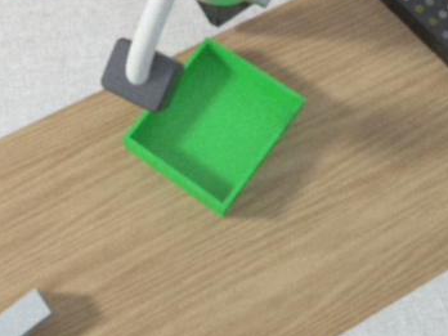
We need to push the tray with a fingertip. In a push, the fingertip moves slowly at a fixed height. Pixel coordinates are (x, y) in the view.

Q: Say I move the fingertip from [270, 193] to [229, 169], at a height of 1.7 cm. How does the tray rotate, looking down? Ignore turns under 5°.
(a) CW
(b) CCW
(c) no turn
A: a
